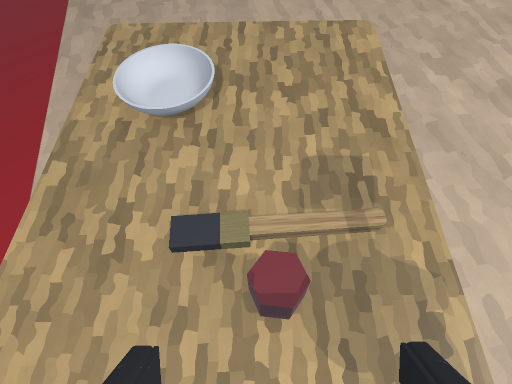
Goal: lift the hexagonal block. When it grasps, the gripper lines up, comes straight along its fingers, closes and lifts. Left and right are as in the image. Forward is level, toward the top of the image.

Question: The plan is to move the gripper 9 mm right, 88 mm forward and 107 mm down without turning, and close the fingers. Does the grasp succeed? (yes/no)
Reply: no

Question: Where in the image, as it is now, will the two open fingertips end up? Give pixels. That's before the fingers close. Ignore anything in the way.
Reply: (228, 247) and (334, 245)

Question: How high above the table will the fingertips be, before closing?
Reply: 39 mm

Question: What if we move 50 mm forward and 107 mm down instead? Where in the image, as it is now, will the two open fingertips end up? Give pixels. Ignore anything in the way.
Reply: (212, 296) and (328, 294)

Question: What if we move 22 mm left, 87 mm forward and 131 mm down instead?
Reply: (193, 258) and (291, 257)

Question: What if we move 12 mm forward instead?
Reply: (165, 327) and (391, 324)

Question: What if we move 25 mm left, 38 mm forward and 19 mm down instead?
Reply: (132, 275) and (310, 272)

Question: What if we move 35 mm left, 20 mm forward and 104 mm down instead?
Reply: (154, 342) and (280, 340)

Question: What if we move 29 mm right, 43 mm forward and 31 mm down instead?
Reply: (249, 272) and (415, 269)

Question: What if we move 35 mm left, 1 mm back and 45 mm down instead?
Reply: (112, 375) and (289, 372)
